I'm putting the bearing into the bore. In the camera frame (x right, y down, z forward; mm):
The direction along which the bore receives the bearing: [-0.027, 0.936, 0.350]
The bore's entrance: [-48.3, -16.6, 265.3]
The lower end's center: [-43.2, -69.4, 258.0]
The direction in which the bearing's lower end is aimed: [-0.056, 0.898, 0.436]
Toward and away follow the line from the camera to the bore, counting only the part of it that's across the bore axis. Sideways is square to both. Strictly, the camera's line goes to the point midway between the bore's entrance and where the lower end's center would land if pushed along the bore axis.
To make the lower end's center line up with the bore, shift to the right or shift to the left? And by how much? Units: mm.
Left, 5.6 mm
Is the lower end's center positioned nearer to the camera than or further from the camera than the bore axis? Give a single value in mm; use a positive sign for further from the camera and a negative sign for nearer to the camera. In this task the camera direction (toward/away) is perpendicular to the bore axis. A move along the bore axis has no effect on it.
10.9
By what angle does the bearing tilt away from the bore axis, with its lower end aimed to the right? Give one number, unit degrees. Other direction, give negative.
-1
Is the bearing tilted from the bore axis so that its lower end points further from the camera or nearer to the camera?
Further
